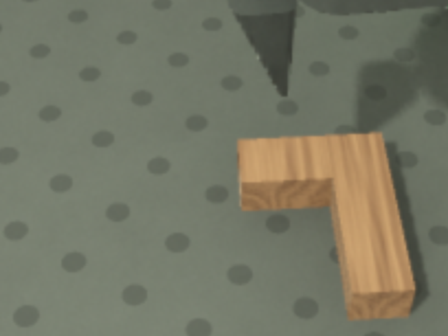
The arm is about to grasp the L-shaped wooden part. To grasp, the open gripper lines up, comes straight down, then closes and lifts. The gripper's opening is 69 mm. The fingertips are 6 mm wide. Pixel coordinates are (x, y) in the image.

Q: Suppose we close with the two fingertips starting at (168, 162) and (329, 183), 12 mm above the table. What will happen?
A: A finger hits the L-shaped wooden part on the way in.
